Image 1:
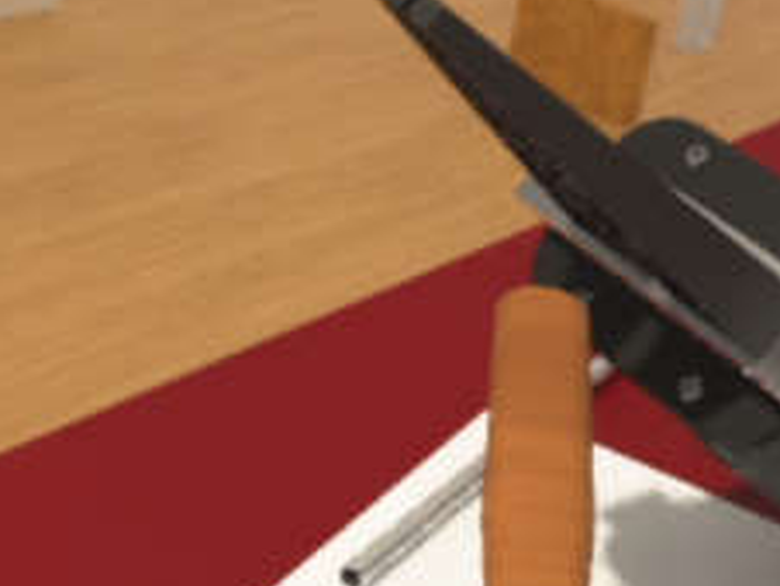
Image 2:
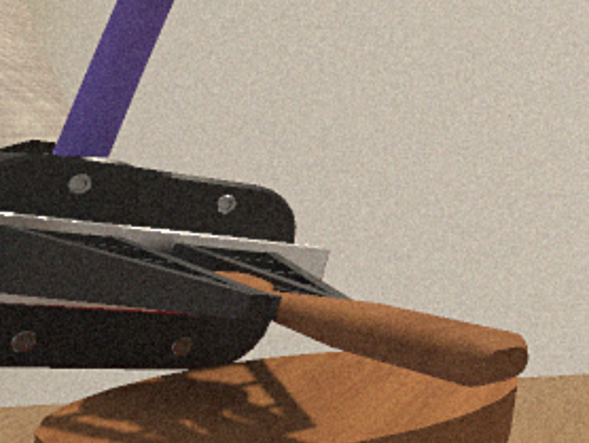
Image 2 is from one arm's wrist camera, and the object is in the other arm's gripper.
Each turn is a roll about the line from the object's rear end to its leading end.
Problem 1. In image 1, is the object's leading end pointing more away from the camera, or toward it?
Away
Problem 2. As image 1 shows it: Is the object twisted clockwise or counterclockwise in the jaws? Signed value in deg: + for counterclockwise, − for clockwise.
-11
